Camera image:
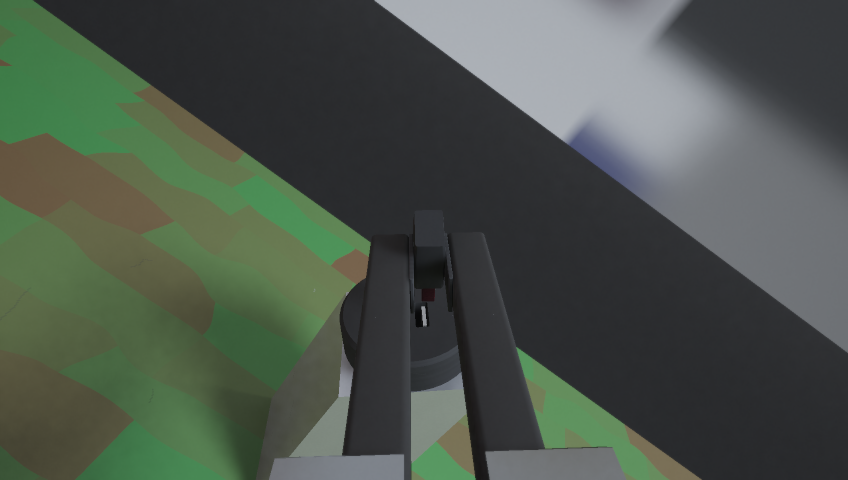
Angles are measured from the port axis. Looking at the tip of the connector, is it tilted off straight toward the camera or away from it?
Away
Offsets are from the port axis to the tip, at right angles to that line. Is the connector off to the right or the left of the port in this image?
The right
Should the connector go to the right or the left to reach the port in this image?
The left
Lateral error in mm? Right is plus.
2 mm
